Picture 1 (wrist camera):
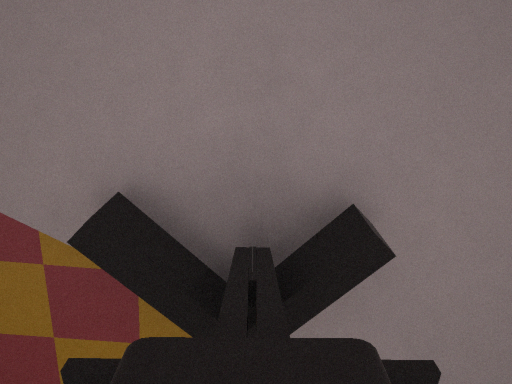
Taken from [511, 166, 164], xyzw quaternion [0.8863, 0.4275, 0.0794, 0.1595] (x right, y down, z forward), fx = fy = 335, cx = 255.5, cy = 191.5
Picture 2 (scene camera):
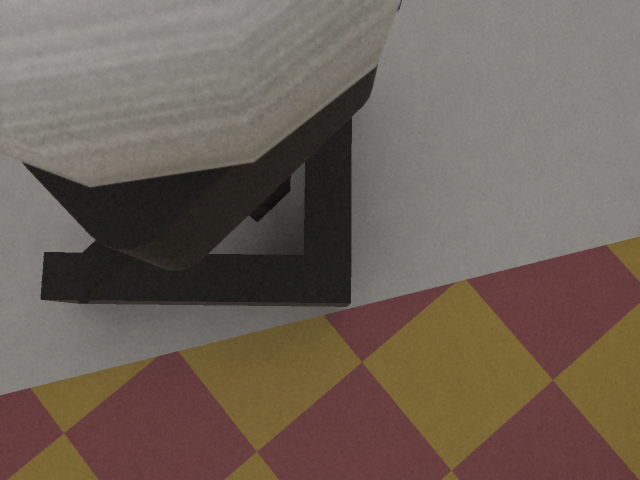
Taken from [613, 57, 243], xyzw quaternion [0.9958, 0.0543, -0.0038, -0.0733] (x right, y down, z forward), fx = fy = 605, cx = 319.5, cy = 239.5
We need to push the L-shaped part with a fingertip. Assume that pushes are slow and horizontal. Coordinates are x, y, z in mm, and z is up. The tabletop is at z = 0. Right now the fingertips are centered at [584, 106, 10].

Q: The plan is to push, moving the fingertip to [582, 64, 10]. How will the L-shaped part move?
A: It slides along with almost no turn.
